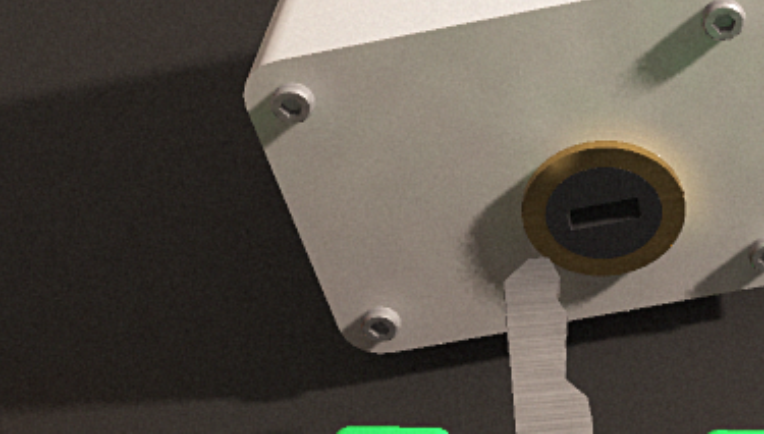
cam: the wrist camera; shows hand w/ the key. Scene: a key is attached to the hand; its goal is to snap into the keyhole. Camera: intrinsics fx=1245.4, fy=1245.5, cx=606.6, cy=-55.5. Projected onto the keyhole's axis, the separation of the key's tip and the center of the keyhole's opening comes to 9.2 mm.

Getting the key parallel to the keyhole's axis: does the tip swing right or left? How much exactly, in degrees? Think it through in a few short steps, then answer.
Tip at (538, 265)
20 mm back along its center line: (555, 421)
If it were straight, that would be at (534, 407)
The difference has a component of 20.1 px right
At about 10.2 px/mm, that's 20.1 / 10.2 = 2.0 mm
Its back end leans asin(2.0 / 20) = 6° that way, so its tip points left
Final answer: Right, 6°
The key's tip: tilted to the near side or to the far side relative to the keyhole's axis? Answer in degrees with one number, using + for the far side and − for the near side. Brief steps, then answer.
If it were straight, the key would be seen about 42° from end-on
It's seen about 49° from end-on
Its back end leans 49 - 42 = 7° to the far side, so its tip points to the near side
Final answer: -7
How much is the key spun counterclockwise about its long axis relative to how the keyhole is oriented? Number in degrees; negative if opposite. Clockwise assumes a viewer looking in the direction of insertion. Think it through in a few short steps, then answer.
Across its tip, its midline runs from (527, 266) to (548, 264)
Matched to the keyhole, that would run from (527, 267) to (548, 262)
So it's rolled about 13° clockwise
Final answer: -13
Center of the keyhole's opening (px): (603, 213)
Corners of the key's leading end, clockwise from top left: (527, 259), (548, 257), (548, 271), (527, 273)
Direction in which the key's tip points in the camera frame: [-0.13, -0.56, 0.82]
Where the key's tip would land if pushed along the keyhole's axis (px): (539, 211)
